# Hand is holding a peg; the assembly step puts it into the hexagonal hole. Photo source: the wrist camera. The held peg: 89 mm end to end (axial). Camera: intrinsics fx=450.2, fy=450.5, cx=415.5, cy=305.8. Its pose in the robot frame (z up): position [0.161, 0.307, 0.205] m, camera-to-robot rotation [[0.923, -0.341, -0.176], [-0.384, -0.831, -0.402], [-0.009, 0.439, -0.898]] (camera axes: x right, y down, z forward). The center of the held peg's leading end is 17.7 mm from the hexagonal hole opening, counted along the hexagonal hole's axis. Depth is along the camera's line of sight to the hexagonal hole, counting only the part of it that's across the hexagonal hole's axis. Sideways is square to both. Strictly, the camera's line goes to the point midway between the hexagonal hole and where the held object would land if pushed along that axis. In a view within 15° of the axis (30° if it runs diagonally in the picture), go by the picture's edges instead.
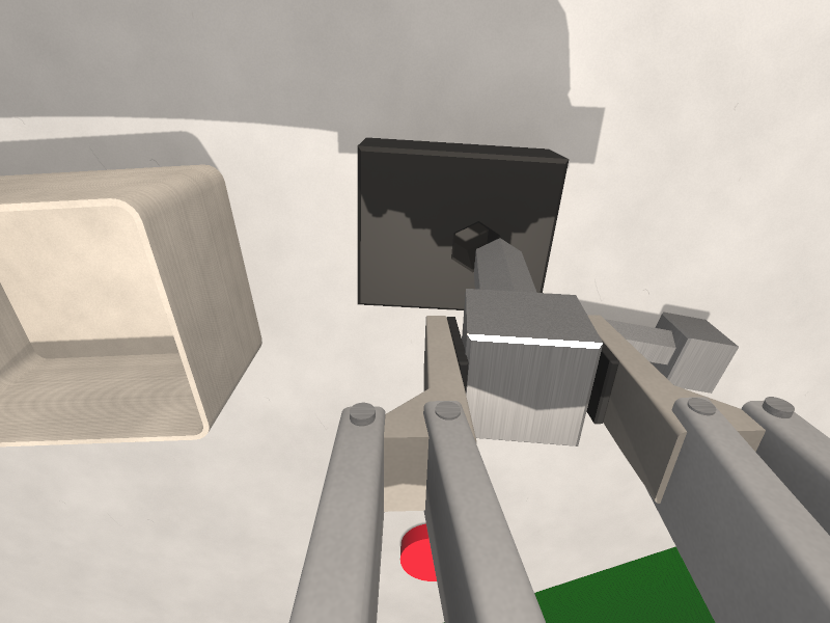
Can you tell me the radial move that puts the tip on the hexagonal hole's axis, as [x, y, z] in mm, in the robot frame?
[-6.2, 3.2, 0.0]
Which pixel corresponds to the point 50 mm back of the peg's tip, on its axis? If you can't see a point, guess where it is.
[509, 318]
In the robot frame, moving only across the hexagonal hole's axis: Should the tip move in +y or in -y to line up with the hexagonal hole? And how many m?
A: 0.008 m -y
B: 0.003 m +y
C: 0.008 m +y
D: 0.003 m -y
B
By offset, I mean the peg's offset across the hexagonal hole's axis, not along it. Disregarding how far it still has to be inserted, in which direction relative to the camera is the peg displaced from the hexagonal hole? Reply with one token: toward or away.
away
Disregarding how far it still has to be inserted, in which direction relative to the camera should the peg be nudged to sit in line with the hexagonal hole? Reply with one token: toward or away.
toward
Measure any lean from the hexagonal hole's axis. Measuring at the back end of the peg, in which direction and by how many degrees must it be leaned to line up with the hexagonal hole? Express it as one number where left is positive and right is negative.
-4°
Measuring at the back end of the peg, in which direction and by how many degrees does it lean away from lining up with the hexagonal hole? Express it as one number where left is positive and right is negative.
+4°
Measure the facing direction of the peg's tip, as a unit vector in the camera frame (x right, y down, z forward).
[0.09, -0.43, 0.90]
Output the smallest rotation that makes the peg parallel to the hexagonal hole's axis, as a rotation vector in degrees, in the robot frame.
[2, 4, 0]
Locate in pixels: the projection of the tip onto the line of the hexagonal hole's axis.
[480, 261]
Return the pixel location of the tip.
[497, 262]
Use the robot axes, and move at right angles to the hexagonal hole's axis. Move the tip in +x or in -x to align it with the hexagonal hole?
-x
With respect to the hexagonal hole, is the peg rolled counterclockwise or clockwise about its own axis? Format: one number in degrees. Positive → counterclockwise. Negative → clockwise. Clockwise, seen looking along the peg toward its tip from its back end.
2
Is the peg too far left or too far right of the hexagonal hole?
right
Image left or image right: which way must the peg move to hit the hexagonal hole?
Image left
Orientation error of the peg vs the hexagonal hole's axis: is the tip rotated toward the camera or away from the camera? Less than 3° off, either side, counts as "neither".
neither
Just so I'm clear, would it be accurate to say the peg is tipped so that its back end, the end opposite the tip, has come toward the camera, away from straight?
Yes
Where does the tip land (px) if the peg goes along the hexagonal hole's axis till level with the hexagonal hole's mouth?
[491, 248]
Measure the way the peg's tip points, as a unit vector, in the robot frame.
[0.07, -0.03, -1.00]
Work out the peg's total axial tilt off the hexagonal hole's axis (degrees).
4°
